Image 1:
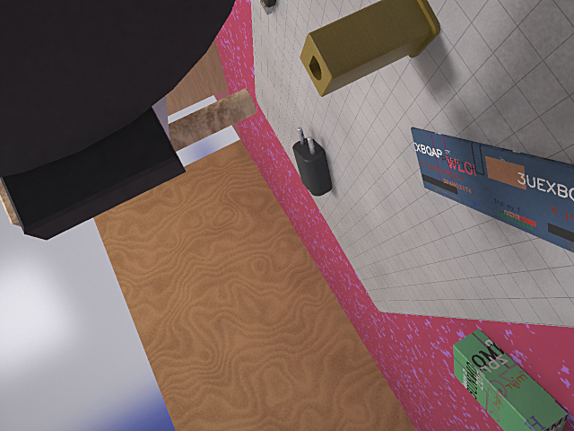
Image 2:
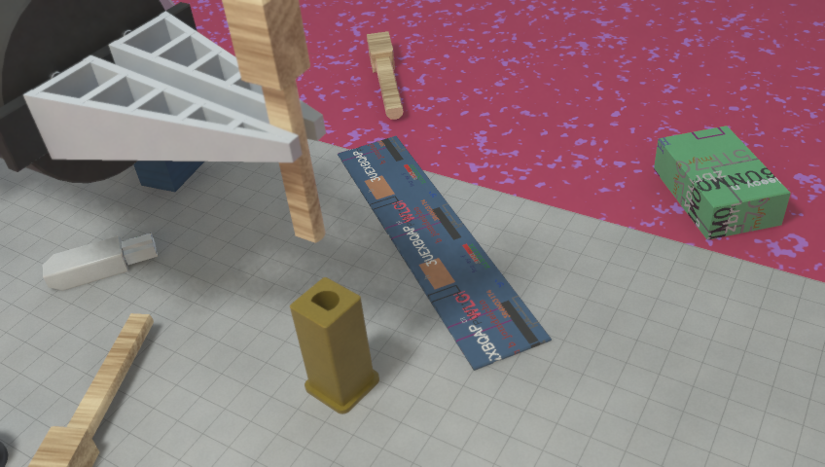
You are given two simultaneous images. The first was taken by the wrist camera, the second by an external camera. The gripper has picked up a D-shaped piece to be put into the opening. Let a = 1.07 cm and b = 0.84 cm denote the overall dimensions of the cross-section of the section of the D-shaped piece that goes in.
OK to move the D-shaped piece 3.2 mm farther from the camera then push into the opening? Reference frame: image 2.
No. That move goes the wrong way. Roll the D-shaped piece 8.5 degrees clockwise, as seen from its rear end. Move the D-shaped piece 3.2 mm closer to the camera. Then slide it straight in.
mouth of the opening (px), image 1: (314, 67)
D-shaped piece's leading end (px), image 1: (250, 100)
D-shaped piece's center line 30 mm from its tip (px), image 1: (178, 134)
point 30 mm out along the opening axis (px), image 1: (248, 98)
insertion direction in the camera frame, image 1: [0.87, -0.46, 0.15]
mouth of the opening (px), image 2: (325, 300)
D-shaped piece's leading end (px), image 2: (310, 234)
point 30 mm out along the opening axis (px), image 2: (312, 241)
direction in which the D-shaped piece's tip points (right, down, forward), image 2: [0.08, 0.76, 0.64]
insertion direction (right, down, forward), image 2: [0.08, 0.76, 0.64]
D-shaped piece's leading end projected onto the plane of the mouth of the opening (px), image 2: (323, 295)
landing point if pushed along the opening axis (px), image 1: (318, 68)

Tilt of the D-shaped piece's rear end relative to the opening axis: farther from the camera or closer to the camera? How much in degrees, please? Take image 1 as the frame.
0.0 degrees
